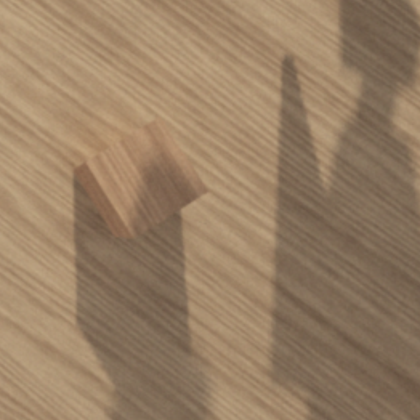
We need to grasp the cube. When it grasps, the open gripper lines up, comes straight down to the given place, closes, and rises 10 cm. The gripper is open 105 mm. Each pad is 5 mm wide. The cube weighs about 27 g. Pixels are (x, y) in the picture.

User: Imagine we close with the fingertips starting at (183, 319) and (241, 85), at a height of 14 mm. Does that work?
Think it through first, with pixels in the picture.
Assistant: Way in: clear.
Between the pads: nothing. They close 8 mm to the side of it.
Answer: No
